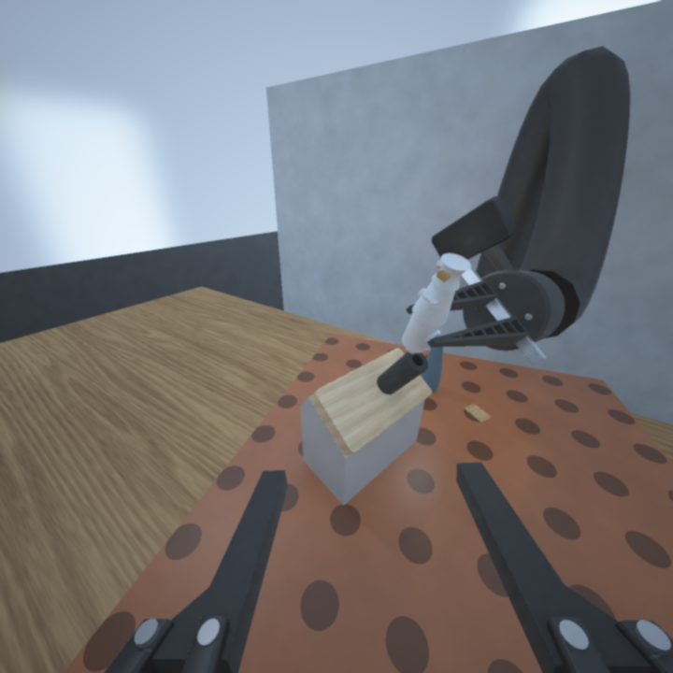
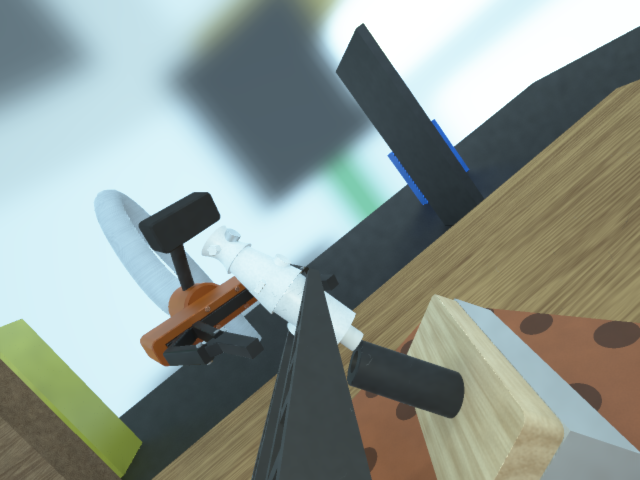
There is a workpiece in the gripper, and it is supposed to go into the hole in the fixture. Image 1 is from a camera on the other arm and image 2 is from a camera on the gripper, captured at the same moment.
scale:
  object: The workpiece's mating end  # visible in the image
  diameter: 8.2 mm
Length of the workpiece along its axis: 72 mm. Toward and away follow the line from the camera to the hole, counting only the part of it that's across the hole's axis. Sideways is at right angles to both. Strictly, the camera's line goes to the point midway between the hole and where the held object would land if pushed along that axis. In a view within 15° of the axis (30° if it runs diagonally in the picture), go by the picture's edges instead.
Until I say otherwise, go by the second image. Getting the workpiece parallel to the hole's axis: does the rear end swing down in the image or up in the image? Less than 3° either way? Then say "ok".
Down

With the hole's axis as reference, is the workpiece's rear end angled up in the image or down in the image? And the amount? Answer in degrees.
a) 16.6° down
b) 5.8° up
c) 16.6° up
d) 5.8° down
c

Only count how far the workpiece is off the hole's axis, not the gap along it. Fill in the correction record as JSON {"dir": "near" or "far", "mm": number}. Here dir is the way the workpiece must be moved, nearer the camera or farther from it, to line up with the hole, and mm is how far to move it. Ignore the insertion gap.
{"dir": "far", "mm": 4.1}

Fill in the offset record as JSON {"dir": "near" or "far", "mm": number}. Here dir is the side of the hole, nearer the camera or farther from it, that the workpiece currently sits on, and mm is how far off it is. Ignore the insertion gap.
{"dir": "near", "mm": 4.1}
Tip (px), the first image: (411, 349)
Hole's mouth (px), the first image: (417, 360)
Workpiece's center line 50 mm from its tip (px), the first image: (439, 294)
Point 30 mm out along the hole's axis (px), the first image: (446, 337)
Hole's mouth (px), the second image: (354, 361)
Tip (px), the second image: (357, 342)
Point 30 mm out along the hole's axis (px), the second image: (283, 338)
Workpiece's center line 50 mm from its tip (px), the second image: (256, 270)
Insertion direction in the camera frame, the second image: [0.95, 0.32, 0.01]
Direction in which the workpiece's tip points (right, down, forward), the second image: [0.82, 0.57, -0.07]
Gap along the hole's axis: 1.6 mm
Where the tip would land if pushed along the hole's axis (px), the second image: (361, 343)
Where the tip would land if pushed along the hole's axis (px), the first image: (410, 350)
